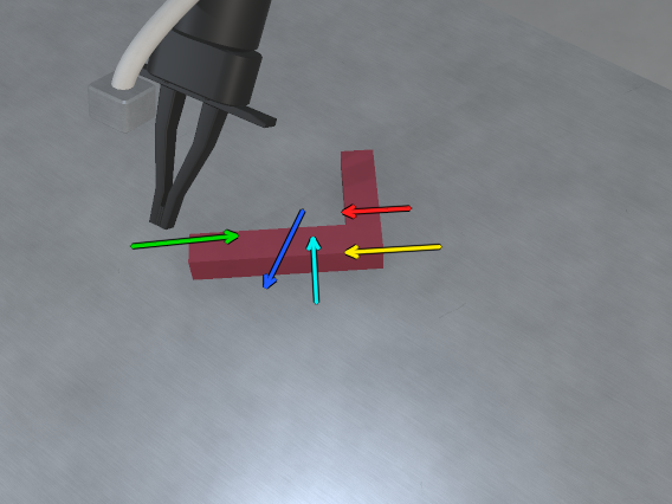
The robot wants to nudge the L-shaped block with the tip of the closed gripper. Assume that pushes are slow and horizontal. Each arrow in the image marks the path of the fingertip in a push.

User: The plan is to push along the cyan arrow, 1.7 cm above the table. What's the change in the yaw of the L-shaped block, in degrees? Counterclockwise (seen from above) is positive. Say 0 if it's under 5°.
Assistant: 0
